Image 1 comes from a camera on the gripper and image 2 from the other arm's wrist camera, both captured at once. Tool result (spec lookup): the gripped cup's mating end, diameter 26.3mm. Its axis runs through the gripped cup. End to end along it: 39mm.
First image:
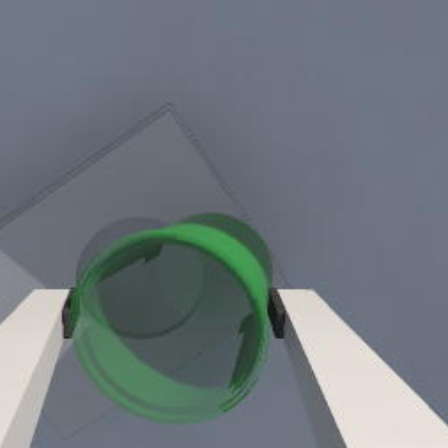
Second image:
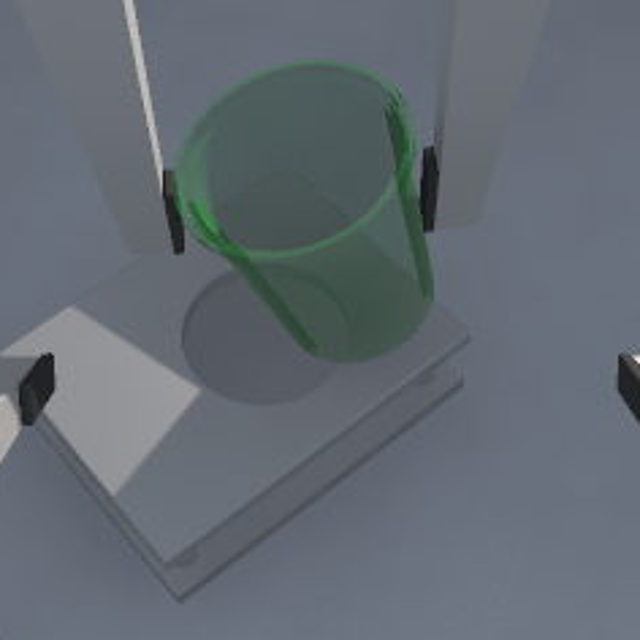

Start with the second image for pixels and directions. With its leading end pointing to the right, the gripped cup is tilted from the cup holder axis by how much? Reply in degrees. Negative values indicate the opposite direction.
+15
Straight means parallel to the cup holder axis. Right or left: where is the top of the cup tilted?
left
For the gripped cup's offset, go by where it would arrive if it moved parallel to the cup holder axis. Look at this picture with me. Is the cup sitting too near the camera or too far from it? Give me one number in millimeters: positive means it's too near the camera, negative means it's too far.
-4 mm
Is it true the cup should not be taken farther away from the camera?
Yes
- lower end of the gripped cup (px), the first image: [212, 271]
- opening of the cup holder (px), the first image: [140, 279]
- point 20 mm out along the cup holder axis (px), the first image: [136, 308]
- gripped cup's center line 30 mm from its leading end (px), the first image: [178, 316]
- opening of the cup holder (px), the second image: [265, 331]
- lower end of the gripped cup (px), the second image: [357, 293]
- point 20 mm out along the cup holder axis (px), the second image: [258, 261]
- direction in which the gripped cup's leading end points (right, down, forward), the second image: [0.26, 0.47, 0.84]
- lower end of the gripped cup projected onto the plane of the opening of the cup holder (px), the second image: [357, 308]
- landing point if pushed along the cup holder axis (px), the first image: [212, 266]
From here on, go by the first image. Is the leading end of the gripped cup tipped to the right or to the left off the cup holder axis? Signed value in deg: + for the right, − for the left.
+15
